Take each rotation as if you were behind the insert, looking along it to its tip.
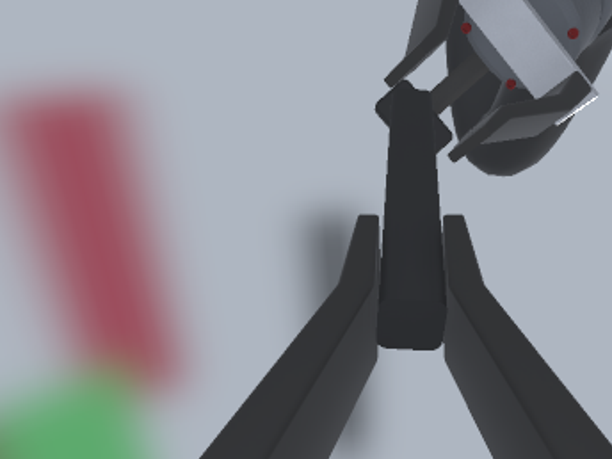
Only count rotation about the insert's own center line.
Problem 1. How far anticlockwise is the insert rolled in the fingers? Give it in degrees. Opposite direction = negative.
-5
